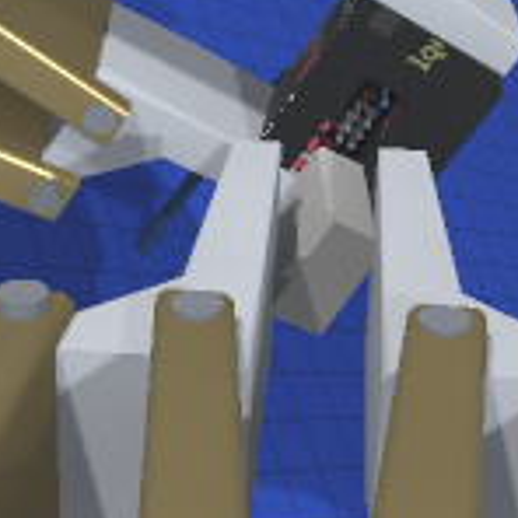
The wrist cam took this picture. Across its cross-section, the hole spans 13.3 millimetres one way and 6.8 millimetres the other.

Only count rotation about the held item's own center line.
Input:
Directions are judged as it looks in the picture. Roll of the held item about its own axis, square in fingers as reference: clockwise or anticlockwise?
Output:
Clockwise
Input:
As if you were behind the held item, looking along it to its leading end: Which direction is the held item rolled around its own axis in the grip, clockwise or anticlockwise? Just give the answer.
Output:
Clockwise
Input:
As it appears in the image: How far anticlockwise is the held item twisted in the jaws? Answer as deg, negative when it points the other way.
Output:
-29
